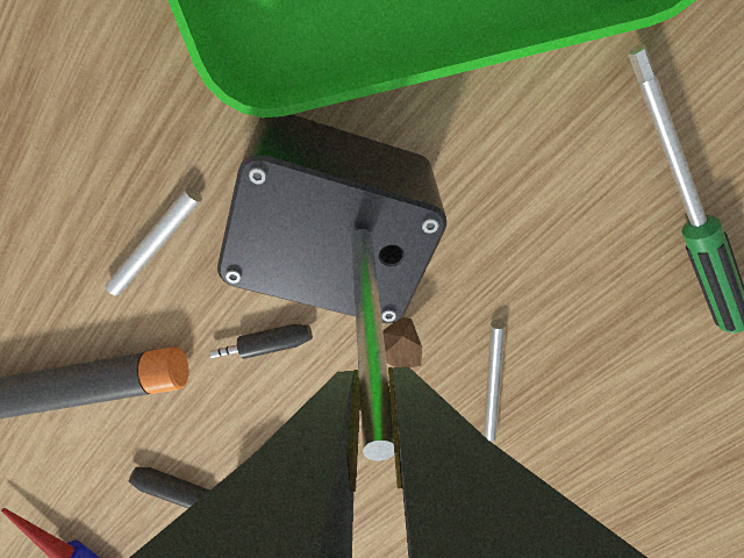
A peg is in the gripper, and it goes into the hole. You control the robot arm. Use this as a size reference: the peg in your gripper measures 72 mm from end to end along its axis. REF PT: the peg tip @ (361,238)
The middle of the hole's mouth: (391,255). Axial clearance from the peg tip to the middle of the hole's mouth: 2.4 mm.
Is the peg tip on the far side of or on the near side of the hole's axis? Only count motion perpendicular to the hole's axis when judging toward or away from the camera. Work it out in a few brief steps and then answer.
Tip at (361,238), hole at (391,255)
Gap along the axis ≈ 2.4 mm
Pushed straight in, it lands at (361,233)
Its miss has a component of 24.1 px to the near side
Scale that way ≈ 2.85 px/mm
Offset = 24.1 / 2.85 = 8.5 mm
Answer: near side

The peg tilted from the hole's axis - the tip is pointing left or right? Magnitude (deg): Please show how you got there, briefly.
Tip at (361,238)
50 mm back along its center line: (372,363)
If it were straight, that would be at (365,358)
The difference has a component of 6.7 px right
At about 4.62 px/mm, that's 6.7 / 4.62 = 1.5 mm
Its back end leans asin(1.5 / 50) = 2° that way, so its tip points left
Answer: left, 2 degrees

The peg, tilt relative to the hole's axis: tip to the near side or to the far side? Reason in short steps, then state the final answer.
Tip at (361,238)
50 mm back along its center line: (372,363)
If it were straight, that would be at (365,358)
The difference has a component of 5.6 px to the far side
At about 3.37 px/mm, that's 5.6 / 3.37 = 1.7 mm
Its back end leans asin(1.7 / 50) = 2° that way, so its tip points to the near side
Answer: near side
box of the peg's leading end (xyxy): [351, 229, 372, 246]
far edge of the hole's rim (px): (392,265)
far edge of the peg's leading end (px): (362,246)
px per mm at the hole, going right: 3.3
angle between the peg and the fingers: 25 degrees
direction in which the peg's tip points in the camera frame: [-0.05, -0.60, 0.80]
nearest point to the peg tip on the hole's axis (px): (392,260)
